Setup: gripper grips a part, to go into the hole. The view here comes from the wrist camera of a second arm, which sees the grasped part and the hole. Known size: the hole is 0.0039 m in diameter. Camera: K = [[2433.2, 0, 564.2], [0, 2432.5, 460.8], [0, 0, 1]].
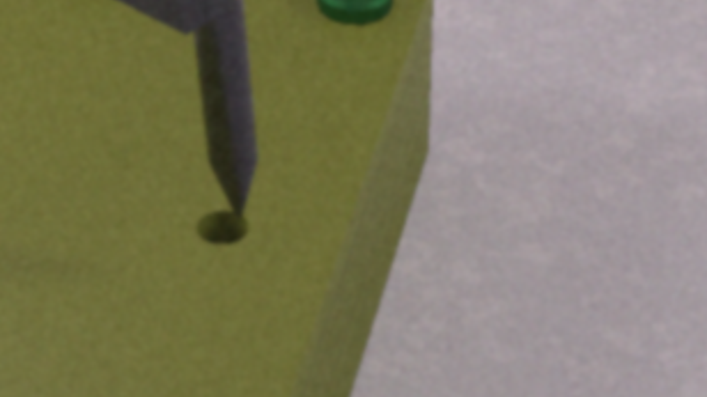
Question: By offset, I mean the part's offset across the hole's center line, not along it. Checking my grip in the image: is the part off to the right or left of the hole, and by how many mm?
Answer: Right, 1.2 mm

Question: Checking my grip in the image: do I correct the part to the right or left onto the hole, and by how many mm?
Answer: Left, 1.2 mm

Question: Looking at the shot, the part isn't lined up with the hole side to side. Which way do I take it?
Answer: Left

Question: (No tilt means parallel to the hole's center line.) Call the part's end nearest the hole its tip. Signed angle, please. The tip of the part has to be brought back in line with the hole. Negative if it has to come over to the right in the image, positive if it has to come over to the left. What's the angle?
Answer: 3°

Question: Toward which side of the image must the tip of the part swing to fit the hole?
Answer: Left

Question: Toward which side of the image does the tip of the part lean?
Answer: Right

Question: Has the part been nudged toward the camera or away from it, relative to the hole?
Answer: Toward it
